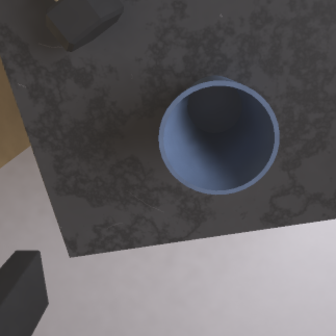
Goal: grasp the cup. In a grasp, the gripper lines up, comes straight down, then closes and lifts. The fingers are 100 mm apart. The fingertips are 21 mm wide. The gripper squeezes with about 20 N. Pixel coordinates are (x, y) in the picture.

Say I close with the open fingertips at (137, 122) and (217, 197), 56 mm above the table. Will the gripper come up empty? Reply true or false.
true
